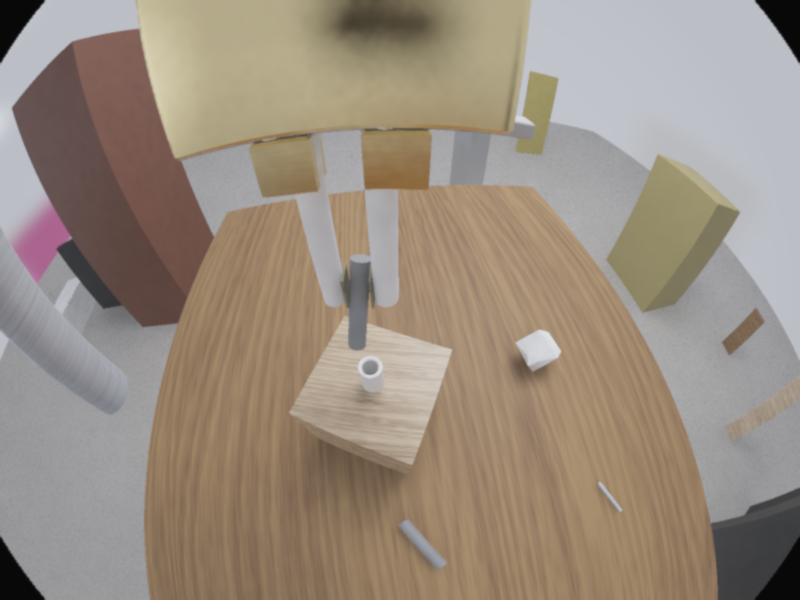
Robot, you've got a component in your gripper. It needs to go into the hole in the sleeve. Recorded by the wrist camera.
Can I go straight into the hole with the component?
No. Swing the component's upper end 11° left and 18° to the near side, pivoting on its tip. Move the component 4.9 mm right and 3.5 mm to the near side. Then push it straight in.

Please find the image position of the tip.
(357, 344)

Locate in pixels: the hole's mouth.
(370, 366)

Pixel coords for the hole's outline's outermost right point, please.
(378, 365)

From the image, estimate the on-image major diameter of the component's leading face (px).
18

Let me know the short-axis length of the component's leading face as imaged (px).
11

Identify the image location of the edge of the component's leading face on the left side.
(348, 345)

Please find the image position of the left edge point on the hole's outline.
(361, 368)

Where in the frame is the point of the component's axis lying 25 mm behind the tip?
(358, 309)

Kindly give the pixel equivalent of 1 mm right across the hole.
1.5

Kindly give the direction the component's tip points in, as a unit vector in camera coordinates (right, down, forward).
[-0.11, 0.86, 0.50]

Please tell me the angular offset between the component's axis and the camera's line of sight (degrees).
50

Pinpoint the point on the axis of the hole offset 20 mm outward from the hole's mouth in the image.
(367, 352)

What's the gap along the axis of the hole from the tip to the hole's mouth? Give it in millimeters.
25.3 mm

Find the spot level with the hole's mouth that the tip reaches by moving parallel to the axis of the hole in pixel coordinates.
(361, 363)

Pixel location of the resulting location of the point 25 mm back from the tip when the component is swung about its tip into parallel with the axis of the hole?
(351, 320)
